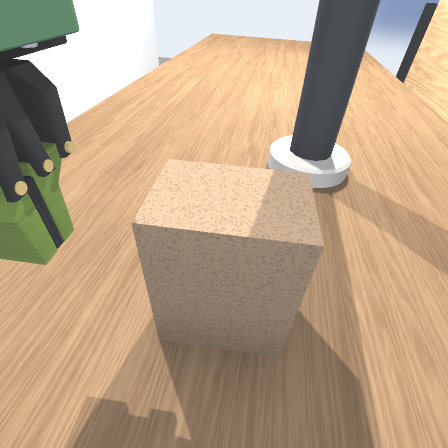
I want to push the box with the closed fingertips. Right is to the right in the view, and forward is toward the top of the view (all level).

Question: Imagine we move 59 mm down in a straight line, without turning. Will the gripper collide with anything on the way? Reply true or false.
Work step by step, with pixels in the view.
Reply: Path of the gripper's tip: (39, 242) to (80, 316)
Height above the table: 71 mm to 12 mm
Nothing is in the way.
Answer: false
